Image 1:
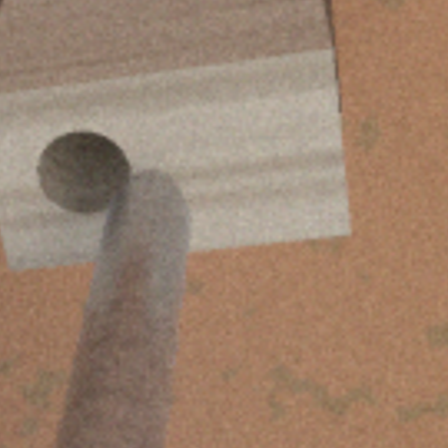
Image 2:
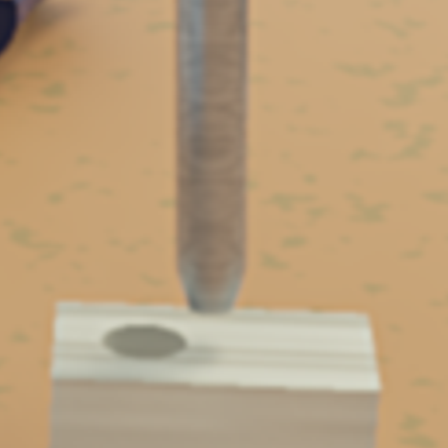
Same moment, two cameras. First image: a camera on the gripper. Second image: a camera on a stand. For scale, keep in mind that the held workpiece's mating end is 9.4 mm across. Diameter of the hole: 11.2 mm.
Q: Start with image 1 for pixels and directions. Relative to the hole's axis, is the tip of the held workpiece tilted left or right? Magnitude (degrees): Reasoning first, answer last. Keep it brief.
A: Tip at [153, 193]
30 mm back along its center line: [126, 350]
If it were straight, that would be at [142, 348]
The difference has a component of 16.0 px left
At about 10.65 px/mm, that's 16.0 / 10.65 = 1.5 mm
Its tail end leans asin(1.5 / 30) = 3° that way, so its tip points right
Final answer: Right, 3°
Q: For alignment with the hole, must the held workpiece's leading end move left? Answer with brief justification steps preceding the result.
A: Tip at [153, 193], hole at [83, 173]
Gap along the axis ≈ 5.6 mm
Pushed straight in, it lands at [155, 169]
Its miss has a component of 70.4 px right
Scale that way ≈ 8.51 px/mm
Offset = 70.4 / 8.51 = 8.3 mm
Final answer: Yes
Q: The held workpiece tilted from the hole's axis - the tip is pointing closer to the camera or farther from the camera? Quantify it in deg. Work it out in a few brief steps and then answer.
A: Tip at [153, 193]
30 mm back along its center line: [126, 350]
If it were straight, that would be at [142, 348]
The difference has a component of 4.1 px farther from the camera
At about 8.6 px/mm, that's 4.1 / 8.6 = 0.5 mm
Its tail end leans asin(0.5 / 30) = 1° that way, so its tip points closer to the camera
Final answer: Closer, 1°
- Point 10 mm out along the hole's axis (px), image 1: [76, 215]
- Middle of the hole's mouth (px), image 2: [144, 341]
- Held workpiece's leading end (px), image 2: [211, 306]
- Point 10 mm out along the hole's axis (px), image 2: [148, 270]
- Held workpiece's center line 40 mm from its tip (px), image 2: [211, 14]
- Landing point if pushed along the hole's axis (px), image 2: [209, 345]
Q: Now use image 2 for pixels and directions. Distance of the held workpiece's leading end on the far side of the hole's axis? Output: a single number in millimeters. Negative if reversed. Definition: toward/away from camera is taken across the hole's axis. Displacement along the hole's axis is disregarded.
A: -0.5
